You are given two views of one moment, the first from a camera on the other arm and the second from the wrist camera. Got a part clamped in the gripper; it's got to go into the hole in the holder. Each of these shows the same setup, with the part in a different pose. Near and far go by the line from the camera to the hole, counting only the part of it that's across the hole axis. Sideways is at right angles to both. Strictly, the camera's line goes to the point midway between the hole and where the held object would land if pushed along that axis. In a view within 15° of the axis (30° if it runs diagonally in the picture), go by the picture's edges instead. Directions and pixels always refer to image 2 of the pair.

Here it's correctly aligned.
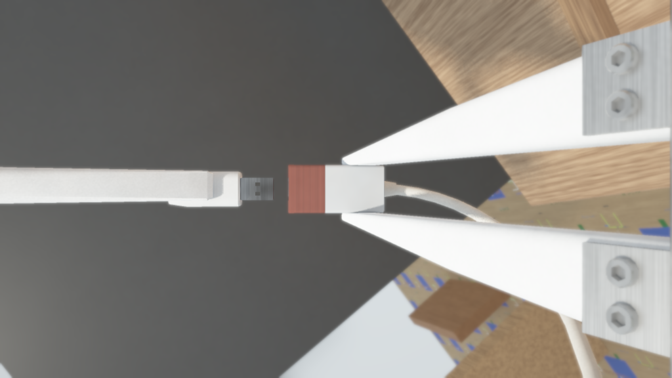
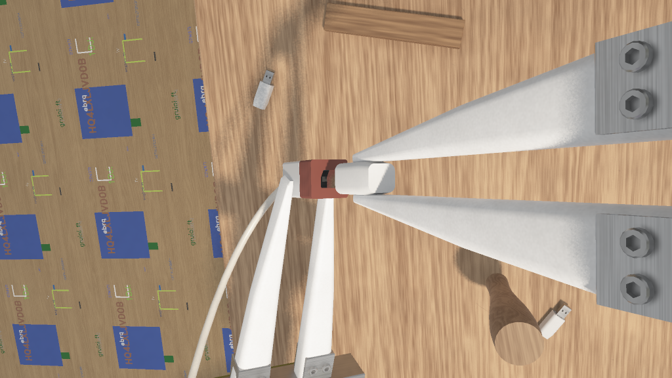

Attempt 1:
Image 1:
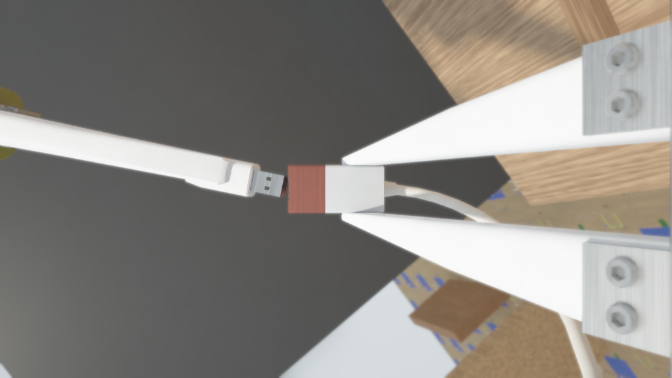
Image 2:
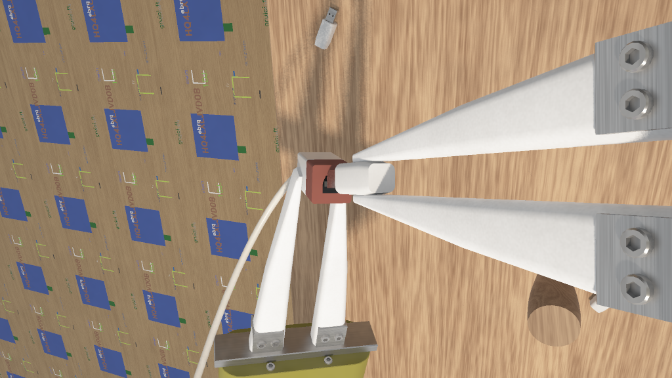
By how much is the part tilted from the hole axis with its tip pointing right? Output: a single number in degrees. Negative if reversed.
-12
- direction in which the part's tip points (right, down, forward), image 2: [-0.44, -0.01, 0.90]

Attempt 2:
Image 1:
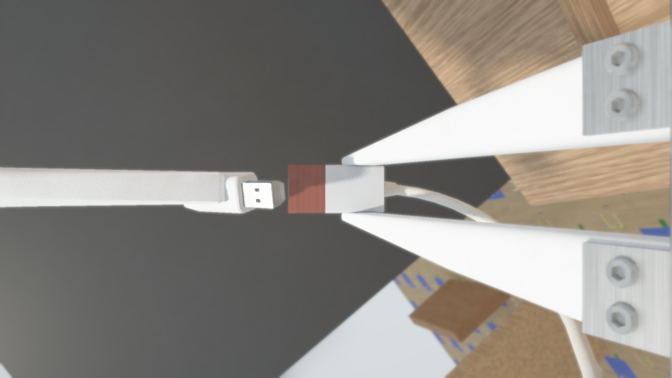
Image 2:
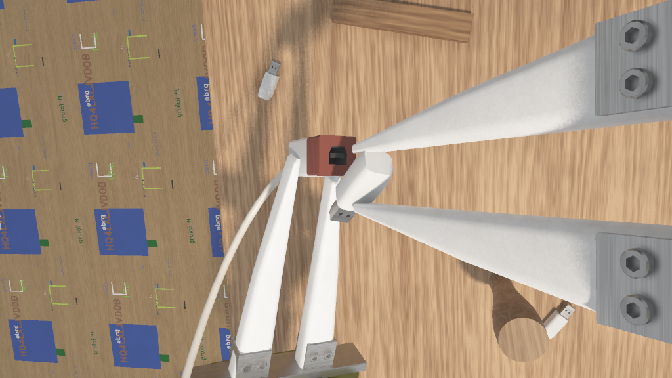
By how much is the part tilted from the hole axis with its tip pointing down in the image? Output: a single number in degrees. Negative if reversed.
33
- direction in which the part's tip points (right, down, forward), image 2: [-0.39, 0.54, 0.75]

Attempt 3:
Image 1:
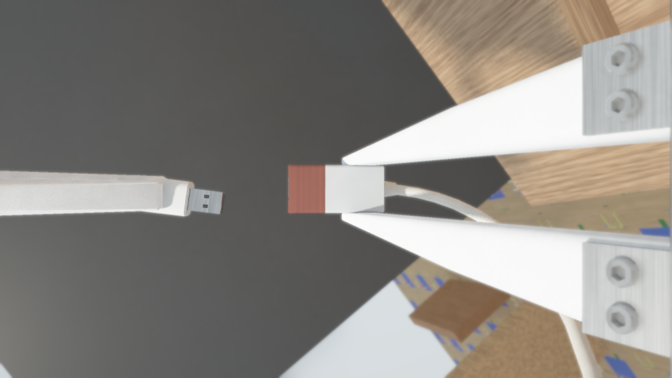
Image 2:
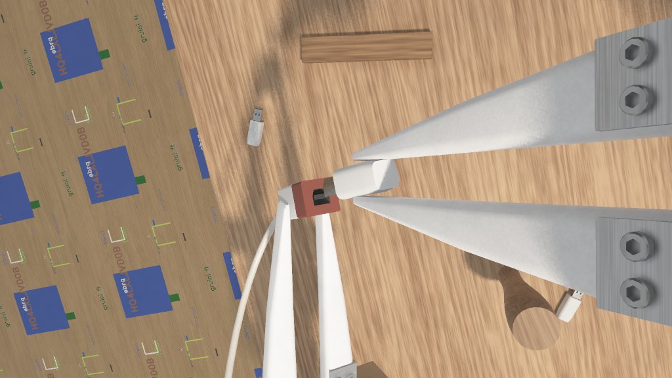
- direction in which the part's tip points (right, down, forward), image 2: [-0.53, 0.12, 0.84]

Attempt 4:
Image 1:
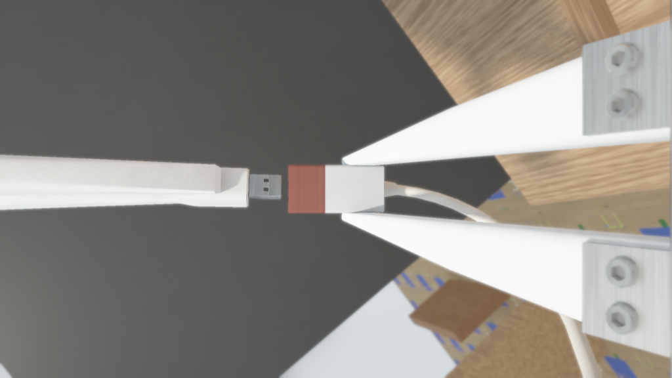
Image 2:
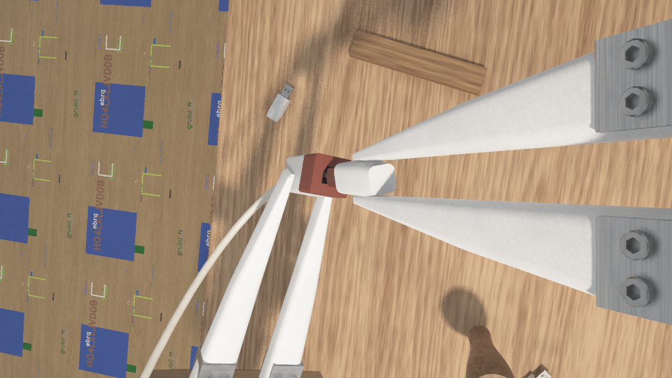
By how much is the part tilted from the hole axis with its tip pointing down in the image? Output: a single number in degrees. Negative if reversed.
-3
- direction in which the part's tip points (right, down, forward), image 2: [-0.45, -0.06, 0.89]

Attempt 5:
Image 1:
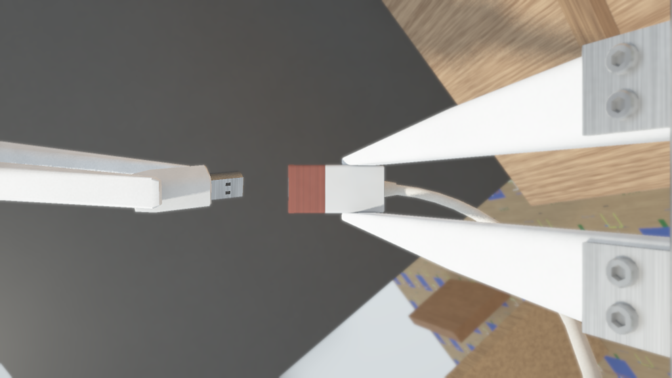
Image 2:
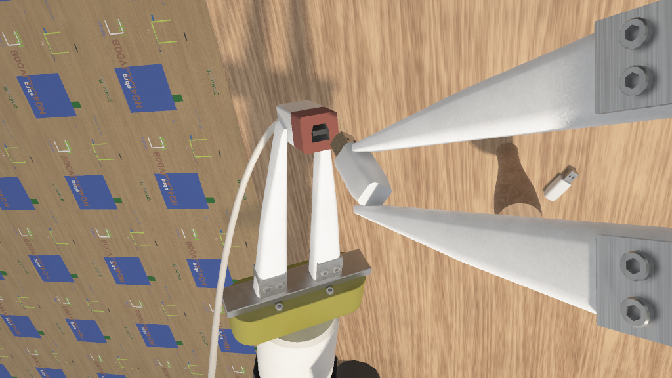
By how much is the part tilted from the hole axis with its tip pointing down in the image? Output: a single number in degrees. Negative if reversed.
-19
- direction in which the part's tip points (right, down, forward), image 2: [-0.31, -0.61, 0.73]
